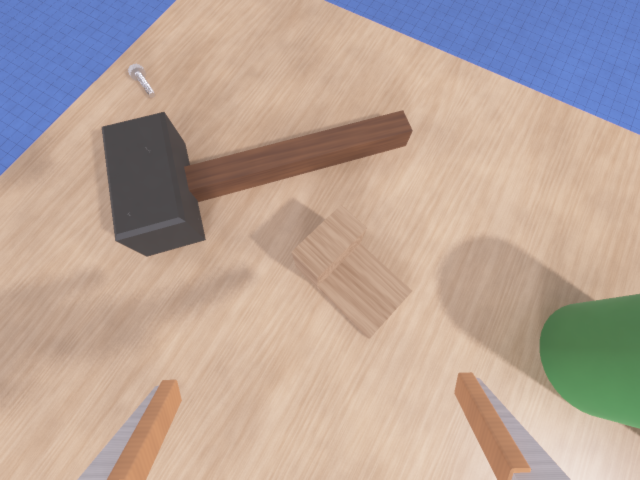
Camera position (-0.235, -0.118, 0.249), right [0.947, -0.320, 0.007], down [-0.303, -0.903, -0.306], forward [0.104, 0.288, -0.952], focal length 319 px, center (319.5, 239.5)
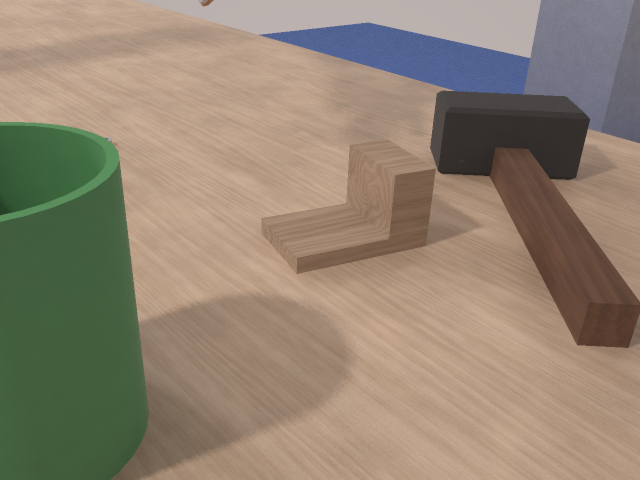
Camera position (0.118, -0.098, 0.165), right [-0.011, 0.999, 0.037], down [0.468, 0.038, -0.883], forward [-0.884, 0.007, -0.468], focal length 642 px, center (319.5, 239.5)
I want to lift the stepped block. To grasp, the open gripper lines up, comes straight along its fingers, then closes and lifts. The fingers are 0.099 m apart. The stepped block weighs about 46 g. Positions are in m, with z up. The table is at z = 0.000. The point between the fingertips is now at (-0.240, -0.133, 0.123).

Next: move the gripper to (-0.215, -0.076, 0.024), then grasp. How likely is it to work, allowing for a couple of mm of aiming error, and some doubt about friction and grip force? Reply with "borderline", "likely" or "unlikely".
unlikely
